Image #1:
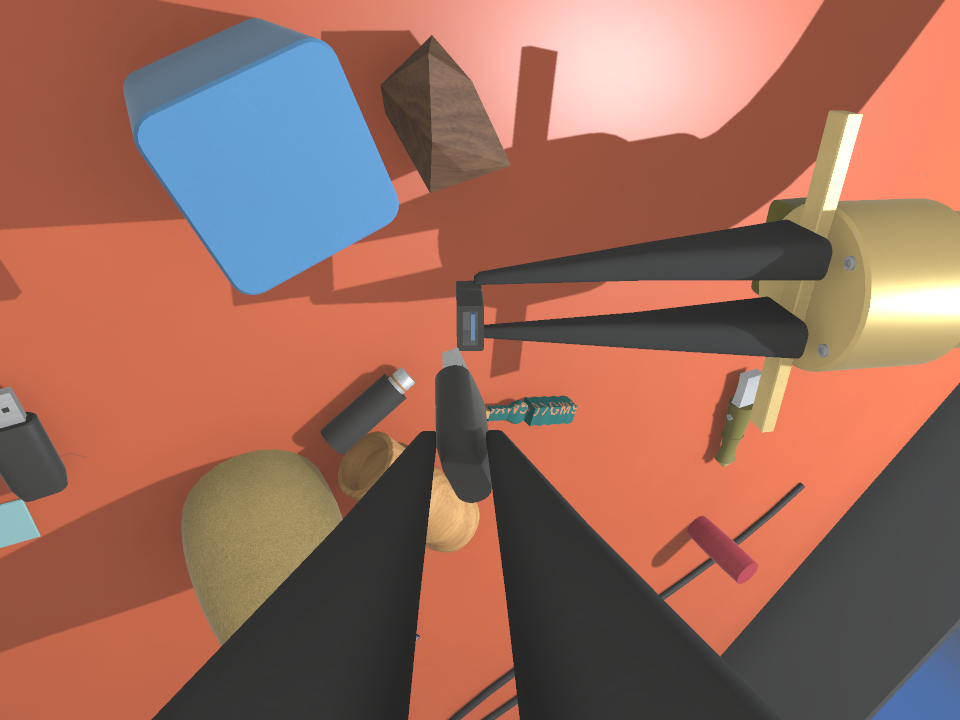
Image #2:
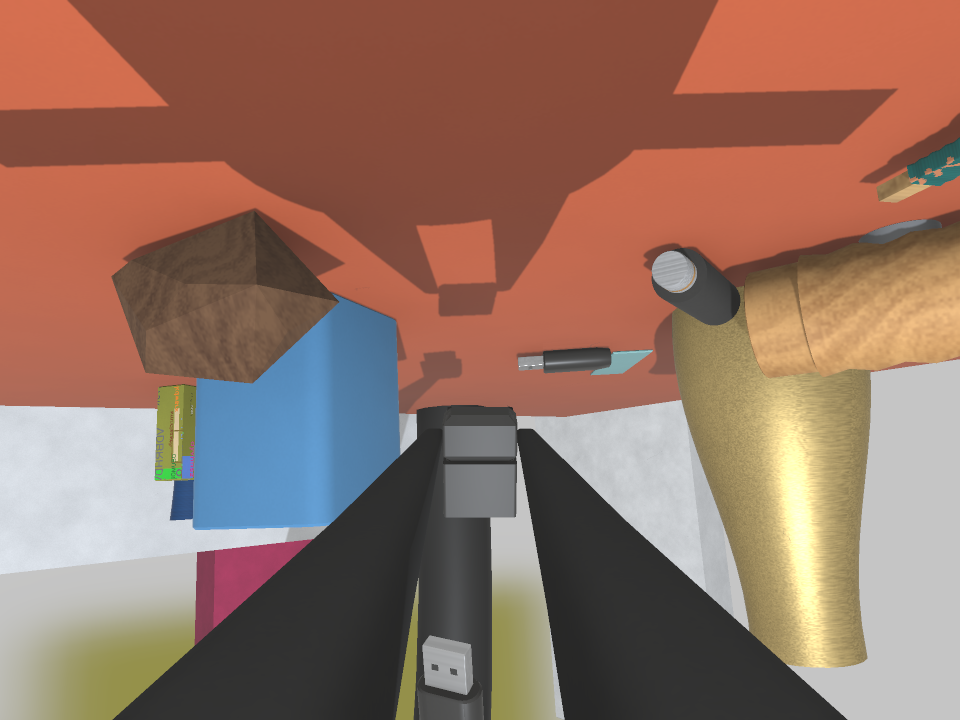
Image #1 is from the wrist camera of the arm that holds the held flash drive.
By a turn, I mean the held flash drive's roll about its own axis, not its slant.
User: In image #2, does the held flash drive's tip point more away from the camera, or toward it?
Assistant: Toward

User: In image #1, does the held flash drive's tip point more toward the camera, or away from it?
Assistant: Away

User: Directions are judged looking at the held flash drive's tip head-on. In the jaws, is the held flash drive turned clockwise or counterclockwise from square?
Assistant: Clockwise

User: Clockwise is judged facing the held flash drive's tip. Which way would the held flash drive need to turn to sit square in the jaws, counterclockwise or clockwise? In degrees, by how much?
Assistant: 21.1° counterclockwise

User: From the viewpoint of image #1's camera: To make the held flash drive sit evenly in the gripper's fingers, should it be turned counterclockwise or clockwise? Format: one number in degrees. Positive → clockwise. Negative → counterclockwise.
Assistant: 21.1

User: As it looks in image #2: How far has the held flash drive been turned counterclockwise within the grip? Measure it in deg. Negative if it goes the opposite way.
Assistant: -21.1
